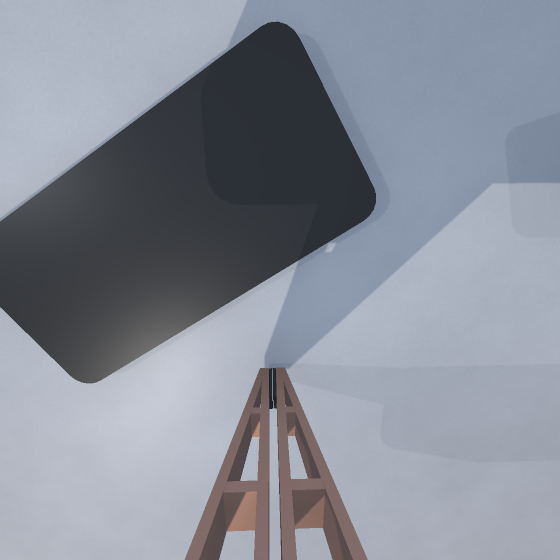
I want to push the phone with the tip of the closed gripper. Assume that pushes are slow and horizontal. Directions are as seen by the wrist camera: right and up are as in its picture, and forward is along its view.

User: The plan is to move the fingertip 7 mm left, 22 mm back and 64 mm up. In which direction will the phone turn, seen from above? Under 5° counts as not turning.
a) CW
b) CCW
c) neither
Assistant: b

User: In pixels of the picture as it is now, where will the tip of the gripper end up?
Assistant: (251, 215)

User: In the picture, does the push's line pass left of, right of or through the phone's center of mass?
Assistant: Right of it
